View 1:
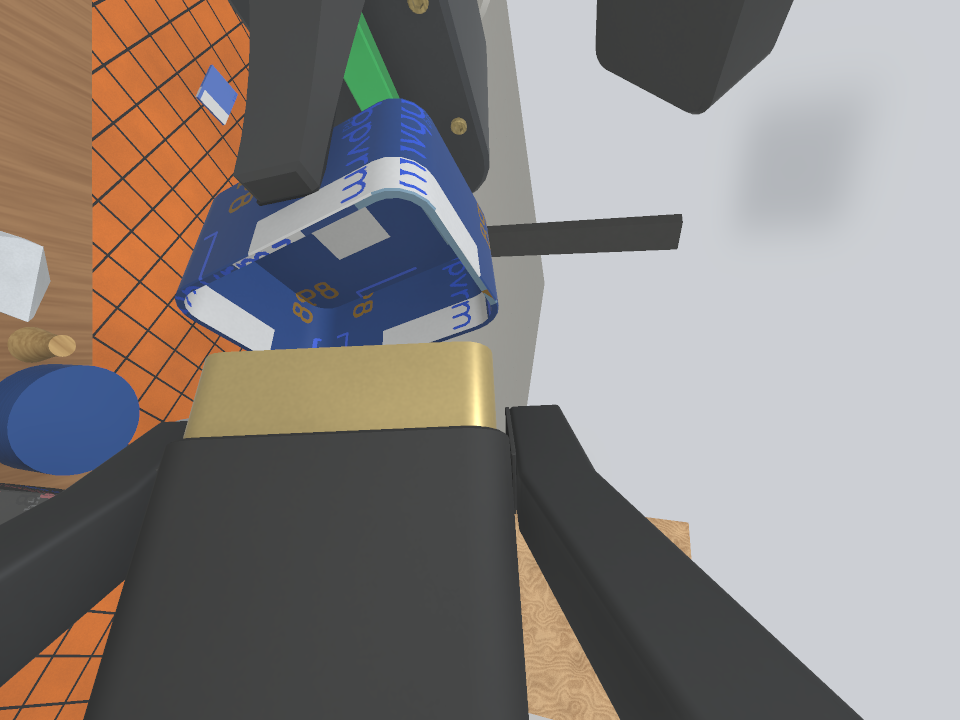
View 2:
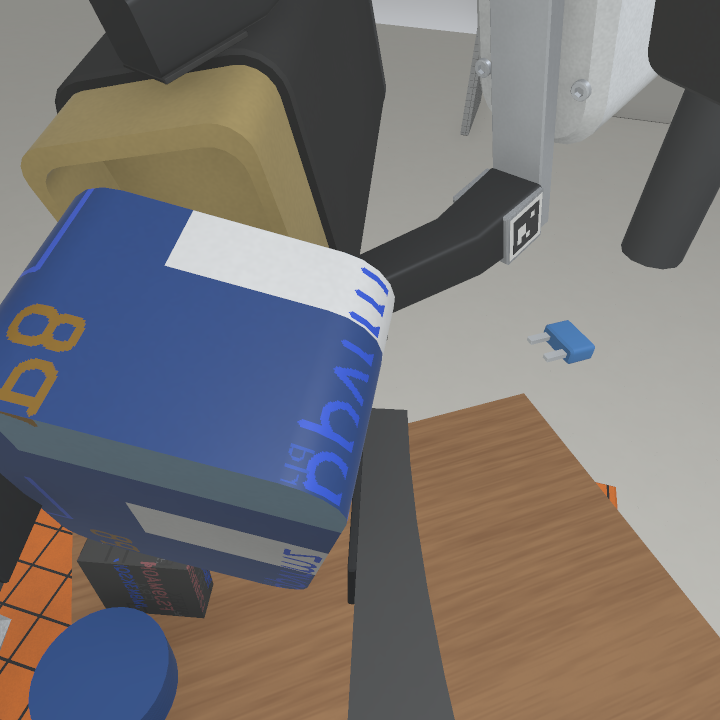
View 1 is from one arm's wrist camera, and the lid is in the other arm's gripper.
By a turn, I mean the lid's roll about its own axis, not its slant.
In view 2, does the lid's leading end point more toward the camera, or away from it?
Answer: away

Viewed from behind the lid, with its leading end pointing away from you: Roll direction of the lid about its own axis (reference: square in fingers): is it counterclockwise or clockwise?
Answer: clockwise
